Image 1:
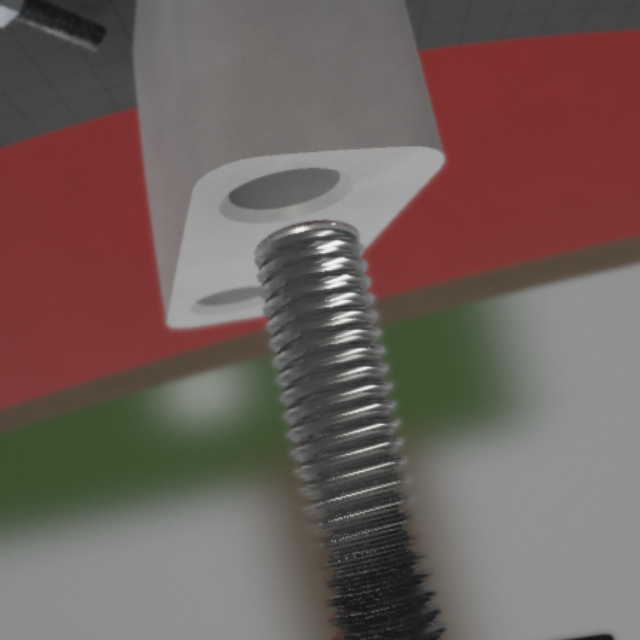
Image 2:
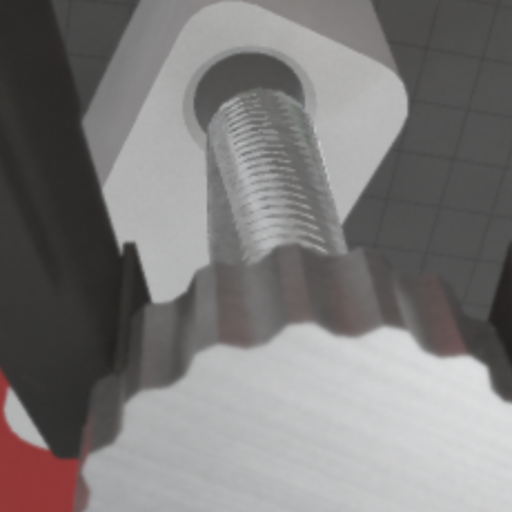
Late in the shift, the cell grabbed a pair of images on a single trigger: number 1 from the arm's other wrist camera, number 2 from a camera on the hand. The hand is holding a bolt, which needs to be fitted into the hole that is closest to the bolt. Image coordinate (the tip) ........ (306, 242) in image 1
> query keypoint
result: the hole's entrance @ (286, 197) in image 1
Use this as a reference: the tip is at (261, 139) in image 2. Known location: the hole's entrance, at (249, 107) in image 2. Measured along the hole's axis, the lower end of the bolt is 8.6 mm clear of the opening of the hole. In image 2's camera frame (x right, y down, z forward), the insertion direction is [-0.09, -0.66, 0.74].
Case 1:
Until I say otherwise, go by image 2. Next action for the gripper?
Swing the bolt's back end 5° to the far side, pivoting on its tip. Move the bolt 1.4 mm left and 2.6 mm to the near side. Then slide it straight in.
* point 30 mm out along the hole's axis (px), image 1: (318, 358)
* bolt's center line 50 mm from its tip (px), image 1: (362, 518)
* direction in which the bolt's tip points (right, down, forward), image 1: [-0.22, -0.97, 0.13]
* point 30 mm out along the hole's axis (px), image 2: (256, 182)
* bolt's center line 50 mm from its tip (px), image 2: (278, 262)
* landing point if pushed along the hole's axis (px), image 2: (258, 119)
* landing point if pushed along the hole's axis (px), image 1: (298, 199)
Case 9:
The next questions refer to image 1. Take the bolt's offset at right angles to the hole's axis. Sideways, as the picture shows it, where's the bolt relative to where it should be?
Too far right
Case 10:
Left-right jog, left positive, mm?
2.1 mm
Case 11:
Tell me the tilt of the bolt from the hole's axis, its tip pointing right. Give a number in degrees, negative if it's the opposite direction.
1
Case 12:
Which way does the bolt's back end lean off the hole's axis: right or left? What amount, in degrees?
left, 1°
